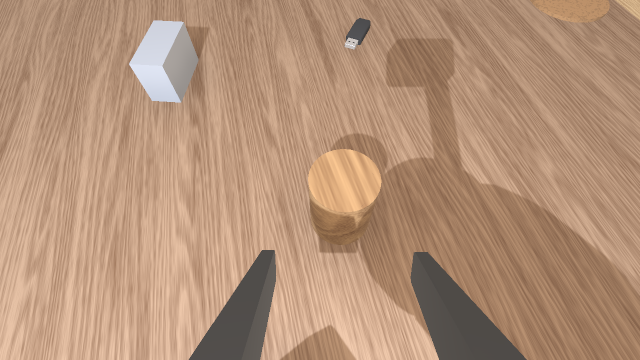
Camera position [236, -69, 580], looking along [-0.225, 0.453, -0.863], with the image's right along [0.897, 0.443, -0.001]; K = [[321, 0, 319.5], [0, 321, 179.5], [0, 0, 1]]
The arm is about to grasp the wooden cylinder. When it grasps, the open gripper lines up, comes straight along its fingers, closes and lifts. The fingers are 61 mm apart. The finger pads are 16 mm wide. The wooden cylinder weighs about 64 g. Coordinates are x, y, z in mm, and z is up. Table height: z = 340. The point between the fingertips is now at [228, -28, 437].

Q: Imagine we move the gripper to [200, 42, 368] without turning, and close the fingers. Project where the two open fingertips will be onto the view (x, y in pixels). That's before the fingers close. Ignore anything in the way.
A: [301, 189] and [382, 190]

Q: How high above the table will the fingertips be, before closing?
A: 28 mm

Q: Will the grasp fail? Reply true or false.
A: false
